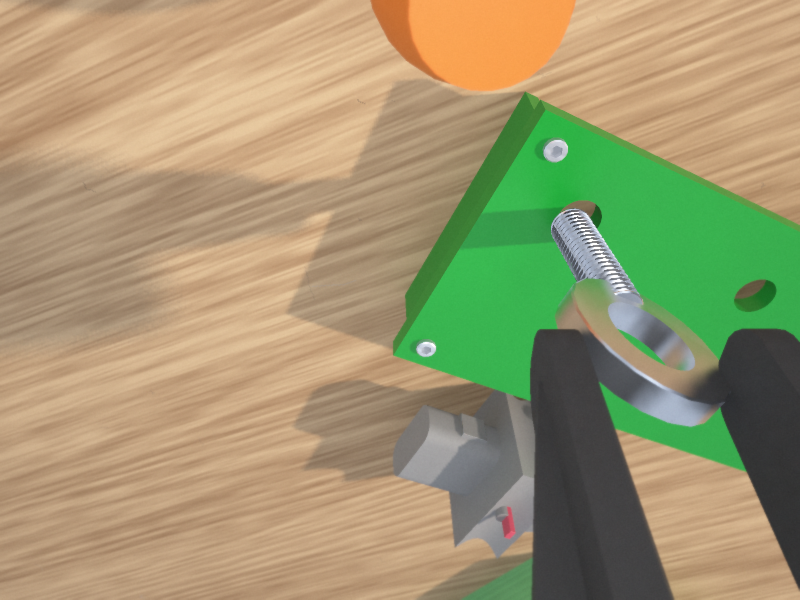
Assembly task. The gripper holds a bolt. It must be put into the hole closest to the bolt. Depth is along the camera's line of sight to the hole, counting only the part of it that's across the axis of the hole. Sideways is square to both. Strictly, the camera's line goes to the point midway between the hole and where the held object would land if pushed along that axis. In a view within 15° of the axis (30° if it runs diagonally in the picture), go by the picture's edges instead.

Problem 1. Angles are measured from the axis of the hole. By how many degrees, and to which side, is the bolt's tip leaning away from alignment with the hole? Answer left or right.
4 degrees, left

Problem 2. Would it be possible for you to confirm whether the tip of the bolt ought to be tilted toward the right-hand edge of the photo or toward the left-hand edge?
It ought to be tilted toward the right-hand edge.

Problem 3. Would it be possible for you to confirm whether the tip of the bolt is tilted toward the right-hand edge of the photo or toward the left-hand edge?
It is tilted toward the left-hand edge.

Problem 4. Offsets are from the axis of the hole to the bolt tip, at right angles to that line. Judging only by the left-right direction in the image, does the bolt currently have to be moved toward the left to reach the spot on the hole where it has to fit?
No

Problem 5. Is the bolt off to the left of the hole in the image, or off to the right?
It's off to the left.

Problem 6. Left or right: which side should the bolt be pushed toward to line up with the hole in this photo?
right
